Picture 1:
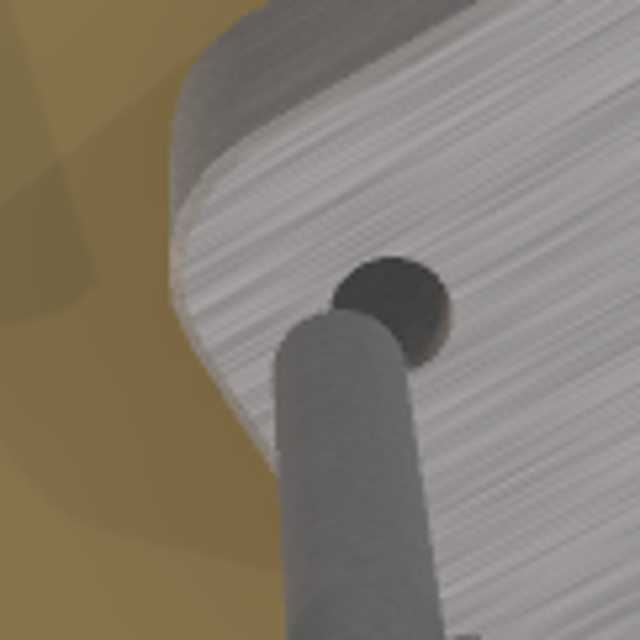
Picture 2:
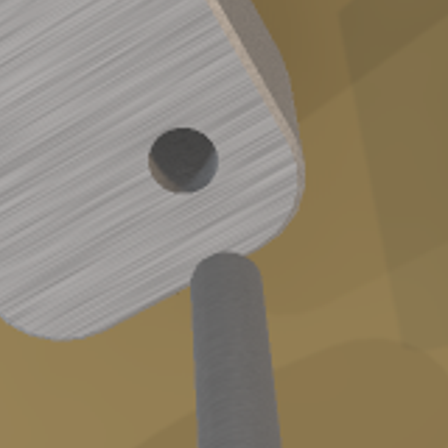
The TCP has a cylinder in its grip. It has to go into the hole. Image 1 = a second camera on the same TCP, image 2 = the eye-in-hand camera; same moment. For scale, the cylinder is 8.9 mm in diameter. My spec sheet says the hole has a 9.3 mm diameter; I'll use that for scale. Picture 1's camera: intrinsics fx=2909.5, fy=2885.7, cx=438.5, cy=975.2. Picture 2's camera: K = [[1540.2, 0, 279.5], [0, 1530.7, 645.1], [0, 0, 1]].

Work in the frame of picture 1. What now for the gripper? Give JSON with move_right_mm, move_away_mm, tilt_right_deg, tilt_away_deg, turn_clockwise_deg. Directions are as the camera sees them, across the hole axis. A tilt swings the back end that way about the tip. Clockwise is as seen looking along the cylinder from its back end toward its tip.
{"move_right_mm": 4.1, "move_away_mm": 5.9, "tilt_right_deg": 0, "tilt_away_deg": 0, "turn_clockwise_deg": 0}
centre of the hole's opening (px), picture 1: (390, 316)
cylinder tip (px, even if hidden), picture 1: (338, 367)
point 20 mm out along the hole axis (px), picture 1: (406, 426)
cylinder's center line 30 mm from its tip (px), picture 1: (358, 569)
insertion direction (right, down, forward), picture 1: [-0.07, -0.57, 0.82]
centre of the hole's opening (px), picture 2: (183, 161)
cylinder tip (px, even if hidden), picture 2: (226, 280)
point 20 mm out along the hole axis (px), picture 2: (186, 232)
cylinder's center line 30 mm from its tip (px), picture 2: (237, 415)
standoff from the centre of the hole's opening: 22.3 mm
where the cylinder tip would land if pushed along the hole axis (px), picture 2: (219, 199)
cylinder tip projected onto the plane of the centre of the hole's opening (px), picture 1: (326, 247)

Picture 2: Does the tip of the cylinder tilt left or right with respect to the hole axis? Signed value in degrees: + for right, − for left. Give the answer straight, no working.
0.0
